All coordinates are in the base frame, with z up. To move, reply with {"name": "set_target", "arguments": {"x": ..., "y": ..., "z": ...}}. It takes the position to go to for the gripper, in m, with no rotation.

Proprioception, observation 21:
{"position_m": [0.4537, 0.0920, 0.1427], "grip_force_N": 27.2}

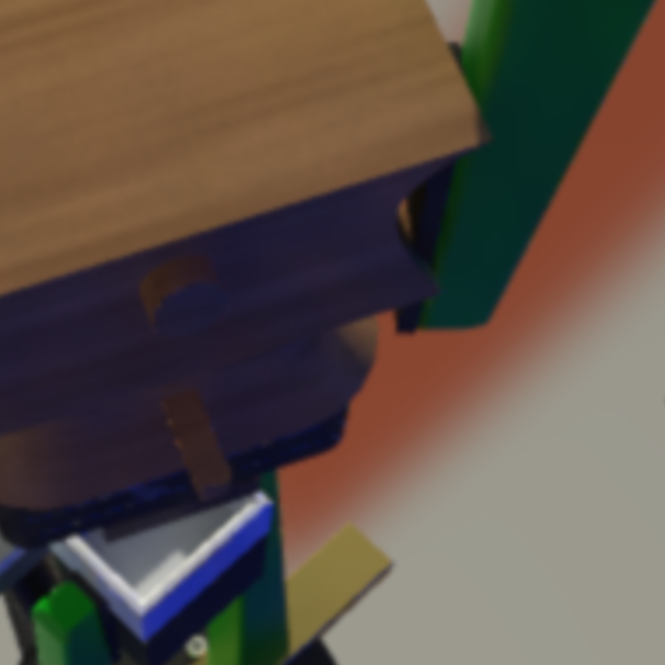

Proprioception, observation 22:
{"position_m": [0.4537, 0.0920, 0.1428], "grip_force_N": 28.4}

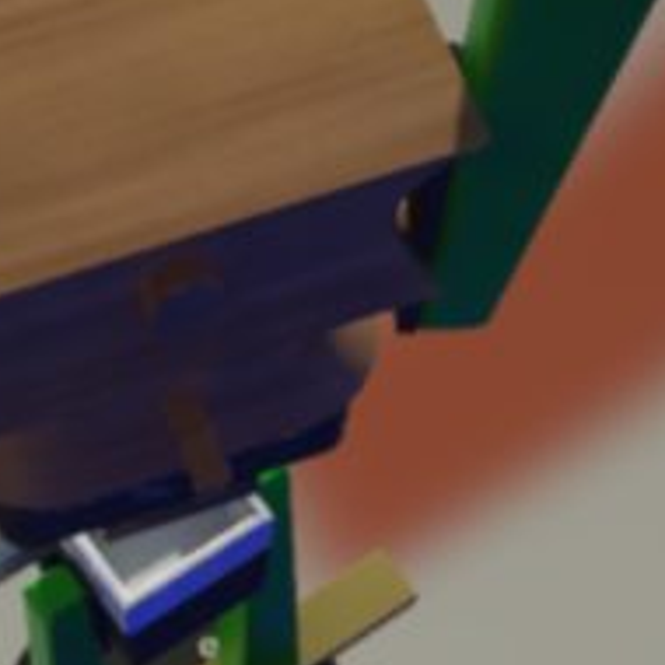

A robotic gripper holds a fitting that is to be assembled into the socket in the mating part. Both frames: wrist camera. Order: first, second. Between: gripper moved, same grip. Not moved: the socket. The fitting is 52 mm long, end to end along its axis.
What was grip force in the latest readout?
28.4 N

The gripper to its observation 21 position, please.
{"name": "set_target", "arguments": {"x": 0.4537, "y": 0.0920, "z": 0.1427}}
